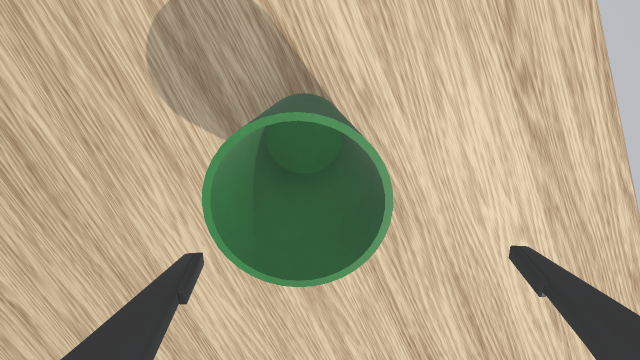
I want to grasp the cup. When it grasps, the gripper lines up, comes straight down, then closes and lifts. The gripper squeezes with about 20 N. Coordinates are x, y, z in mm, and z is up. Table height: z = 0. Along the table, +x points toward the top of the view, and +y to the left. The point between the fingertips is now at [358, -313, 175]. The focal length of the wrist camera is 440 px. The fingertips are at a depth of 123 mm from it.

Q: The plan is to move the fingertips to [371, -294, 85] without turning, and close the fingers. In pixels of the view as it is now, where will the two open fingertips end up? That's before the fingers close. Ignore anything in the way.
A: [206, 129] and [391, 125]

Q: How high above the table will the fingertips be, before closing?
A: 85 mm

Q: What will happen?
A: It slips out as the fingers close.

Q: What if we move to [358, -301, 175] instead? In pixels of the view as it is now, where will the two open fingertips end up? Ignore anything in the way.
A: [158, 258] and [464, 251]

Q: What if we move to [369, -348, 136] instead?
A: [326, 171] and [567, 166]

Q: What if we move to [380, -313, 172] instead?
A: [199, 178] and [516, 171]

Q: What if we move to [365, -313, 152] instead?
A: [218, 199] and [483, 193]

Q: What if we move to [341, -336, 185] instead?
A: [286, 328] and [599, 321]

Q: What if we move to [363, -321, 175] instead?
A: [229, 239] and [539, 233]
